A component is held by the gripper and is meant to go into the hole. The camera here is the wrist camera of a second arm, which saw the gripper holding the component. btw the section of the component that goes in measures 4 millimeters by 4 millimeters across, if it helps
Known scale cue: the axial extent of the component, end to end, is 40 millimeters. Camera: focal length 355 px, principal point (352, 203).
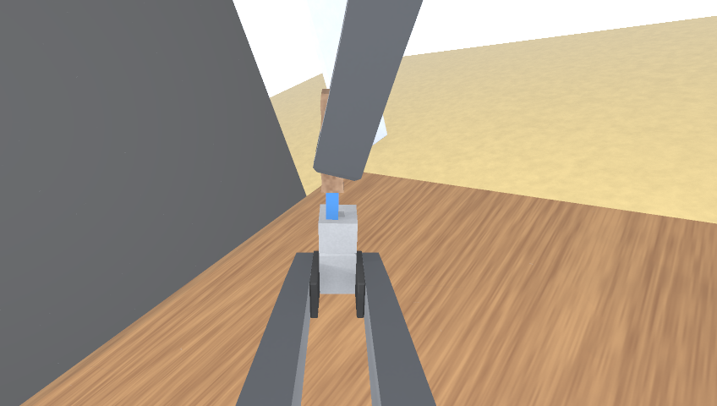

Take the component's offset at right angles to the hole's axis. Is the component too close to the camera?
Yes.
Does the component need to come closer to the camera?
No.
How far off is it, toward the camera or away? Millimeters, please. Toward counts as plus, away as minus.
+2.4 mm
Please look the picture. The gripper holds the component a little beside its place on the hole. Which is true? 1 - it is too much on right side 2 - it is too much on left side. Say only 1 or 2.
2
